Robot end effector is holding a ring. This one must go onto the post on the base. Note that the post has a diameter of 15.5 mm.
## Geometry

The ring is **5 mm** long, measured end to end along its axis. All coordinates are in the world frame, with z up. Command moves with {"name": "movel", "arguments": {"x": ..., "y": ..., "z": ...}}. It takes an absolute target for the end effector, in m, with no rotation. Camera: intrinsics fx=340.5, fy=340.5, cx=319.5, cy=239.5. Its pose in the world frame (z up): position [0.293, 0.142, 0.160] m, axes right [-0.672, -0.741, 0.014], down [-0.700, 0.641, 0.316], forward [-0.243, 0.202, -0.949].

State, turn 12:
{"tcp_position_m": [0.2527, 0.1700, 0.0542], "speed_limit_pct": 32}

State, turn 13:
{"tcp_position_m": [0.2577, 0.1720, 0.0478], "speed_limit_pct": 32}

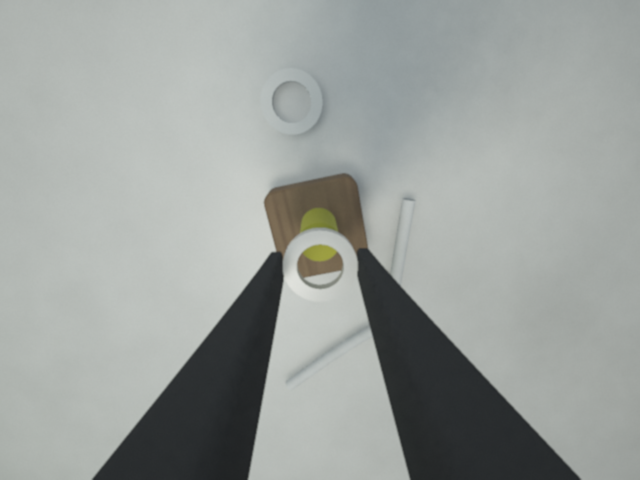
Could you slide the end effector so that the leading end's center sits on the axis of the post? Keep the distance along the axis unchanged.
{"name": "movel", "arguments": {"x": 0.2618, "y": 0.1684, "z": 0.0478}}
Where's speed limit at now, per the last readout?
32%
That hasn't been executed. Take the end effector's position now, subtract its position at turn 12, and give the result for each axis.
[0.0050, 0.0020, -0.0064]
